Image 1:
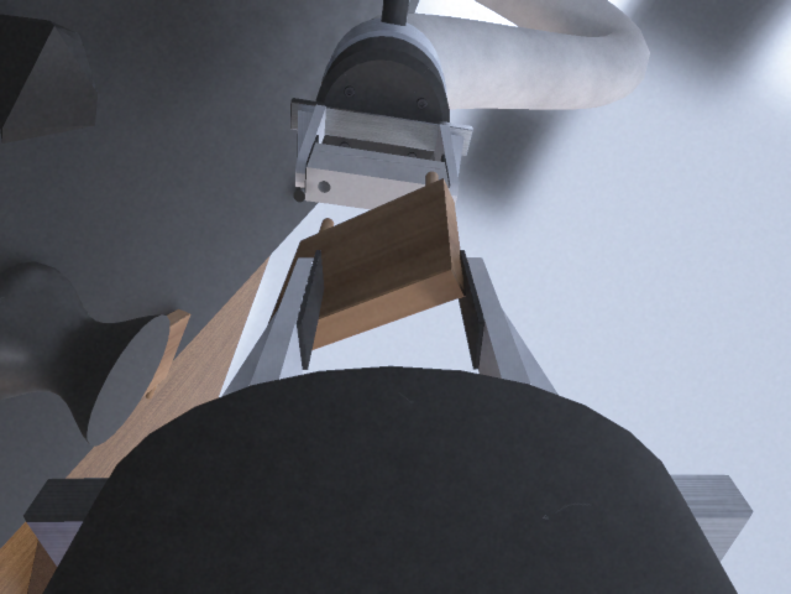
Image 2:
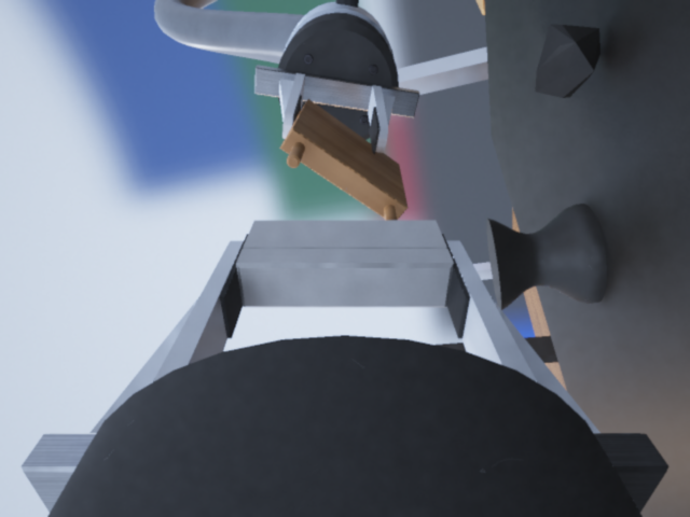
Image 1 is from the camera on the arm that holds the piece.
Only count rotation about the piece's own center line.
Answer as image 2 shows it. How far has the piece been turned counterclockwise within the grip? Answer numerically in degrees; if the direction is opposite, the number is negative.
-27

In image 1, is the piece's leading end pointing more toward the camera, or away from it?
away
